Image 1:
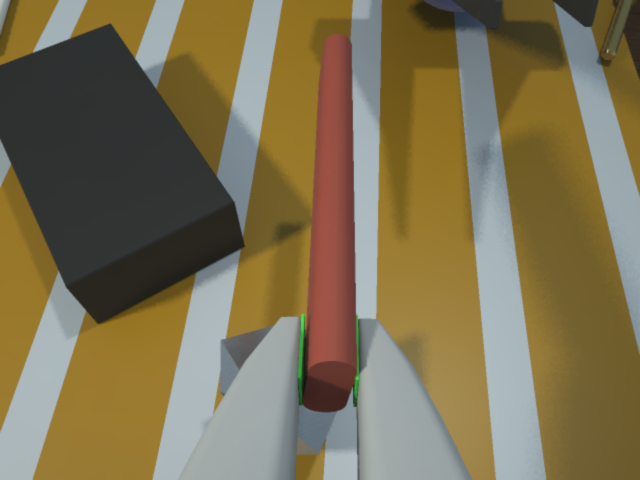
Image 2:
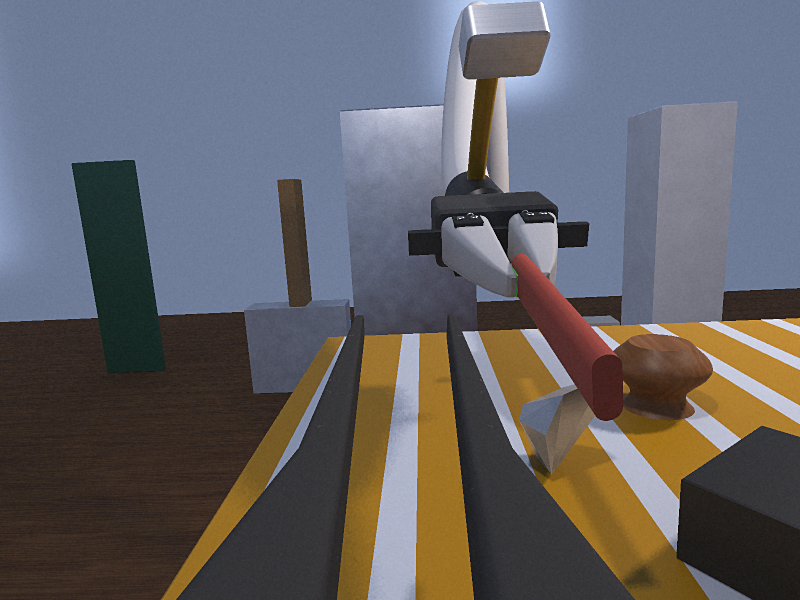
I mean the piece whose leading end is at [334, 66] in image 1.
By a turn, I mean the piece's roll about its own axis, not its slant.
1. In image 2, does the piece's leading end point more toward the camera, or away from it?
toward

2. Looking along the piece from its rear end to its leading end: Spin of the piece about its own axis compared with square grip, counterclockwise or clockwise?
clockwise
